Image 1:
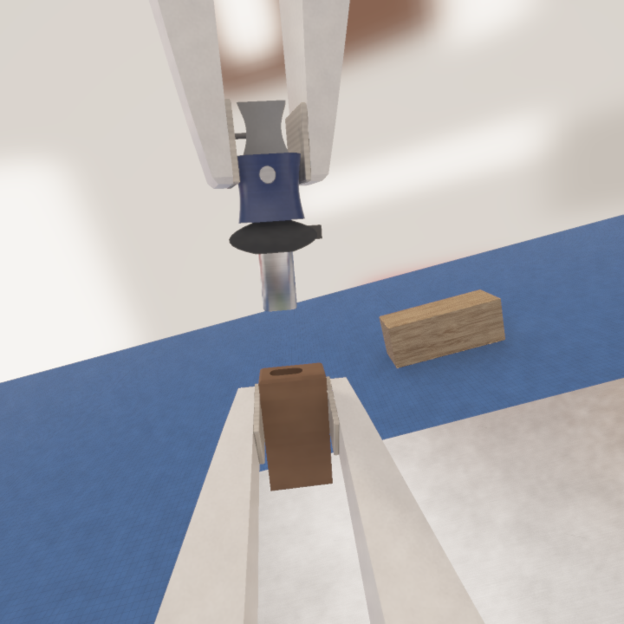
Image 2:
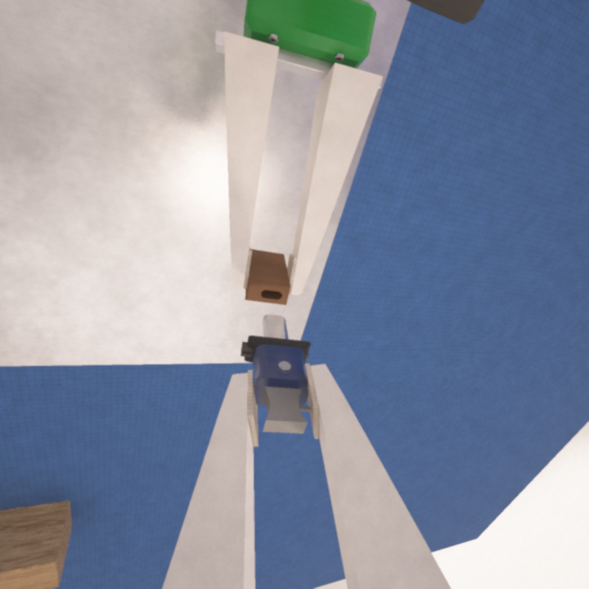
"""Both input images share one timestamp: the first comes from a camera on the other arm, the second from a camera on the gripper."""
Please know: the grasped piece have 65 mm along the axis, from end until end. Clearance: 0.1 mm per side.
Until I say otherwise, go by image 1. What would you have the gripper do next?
It's lined up and straight, so push it straight in.
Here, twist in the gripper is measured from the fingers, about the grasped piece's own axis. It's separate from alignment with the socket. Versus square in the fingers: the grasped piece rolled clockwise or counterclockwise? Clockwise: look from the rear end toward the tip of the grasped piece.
Clockwise
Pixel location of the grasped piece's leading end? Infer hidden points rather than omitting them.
(280, 308)
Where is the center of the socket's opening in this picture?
(286, 371)
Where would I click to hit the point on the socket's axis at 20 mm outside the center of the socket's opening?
(281, 320)
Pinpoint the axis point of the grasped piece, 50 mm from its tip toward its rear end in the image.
(266, 156)
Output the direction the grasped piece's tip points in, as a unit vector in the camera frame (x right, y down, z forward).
[0.07, 0.96, 0.26]
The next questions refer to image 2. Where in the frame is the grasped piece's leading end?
(274, 319)
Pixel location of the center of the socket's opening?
(271, 294)
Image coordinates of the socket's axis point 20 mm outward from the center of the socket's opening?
(273, 314)
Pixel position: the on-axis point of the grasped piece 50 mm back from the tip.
(281, 394)
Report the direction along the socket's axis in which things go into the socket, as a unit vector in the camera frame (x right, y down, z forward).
[-0.11, -0.51, 0.85]
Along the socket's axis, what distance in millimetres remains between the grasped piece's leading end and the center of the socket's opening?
24.2 mm
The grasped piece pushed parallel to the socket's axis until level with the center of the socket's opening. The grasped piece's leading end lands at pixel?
(271, 294)
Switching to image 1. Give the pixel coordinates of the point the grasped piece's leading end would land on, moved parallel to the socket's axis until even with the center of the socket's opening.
(286, 371)
